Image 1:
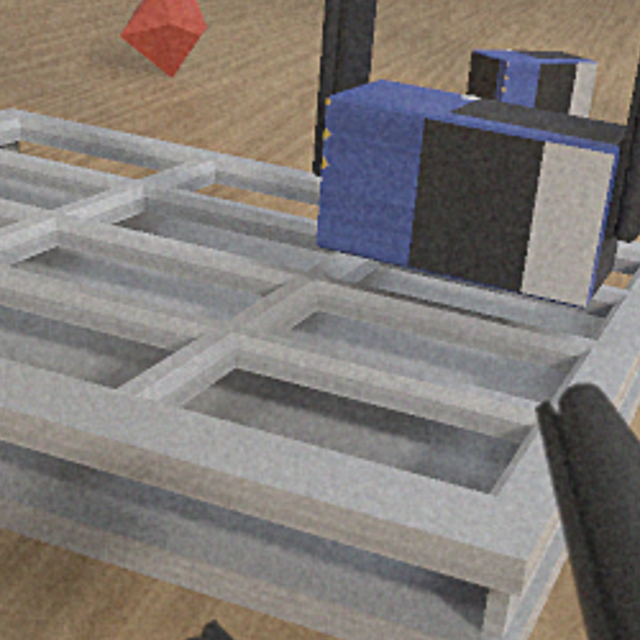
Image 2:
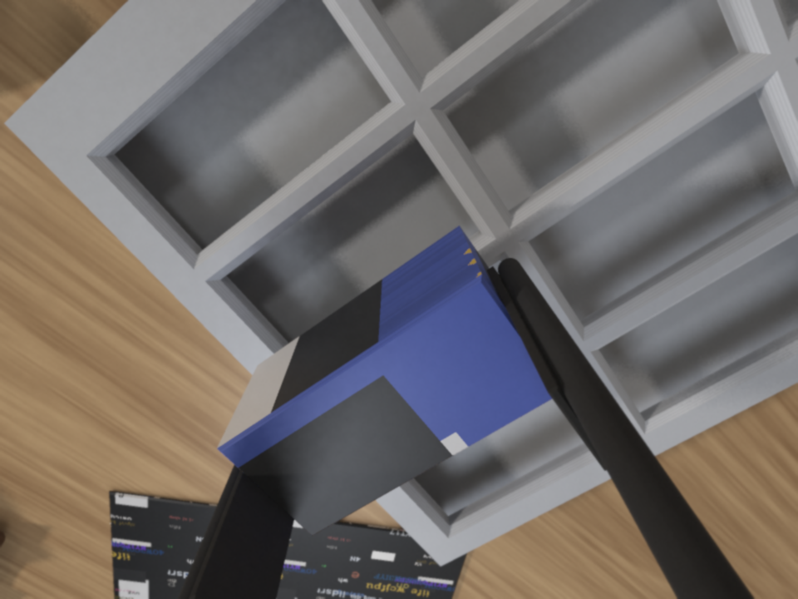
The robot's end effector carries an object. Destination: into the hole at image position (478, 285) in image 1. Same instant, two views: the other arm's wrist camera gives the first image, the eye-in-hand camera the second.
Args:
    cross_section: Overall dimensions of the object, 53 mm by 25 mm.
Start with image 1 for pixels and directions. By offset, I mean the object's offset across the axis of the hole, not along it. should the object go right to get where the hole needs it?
yes

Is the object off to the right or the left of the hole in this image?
The left

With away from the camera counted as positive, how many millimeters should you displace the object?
17 mm
